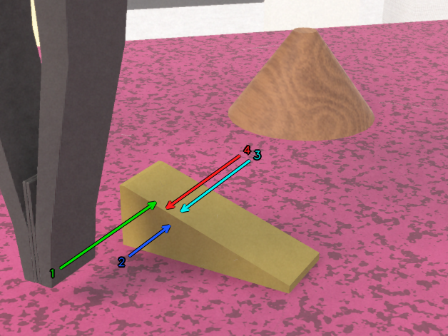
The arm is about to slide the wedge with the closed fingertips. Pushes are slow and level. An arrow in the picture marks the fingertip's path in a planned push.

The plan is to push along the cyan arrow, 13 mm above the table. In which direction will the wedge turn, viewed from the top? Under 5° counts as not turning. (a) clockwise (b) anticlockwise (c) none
b
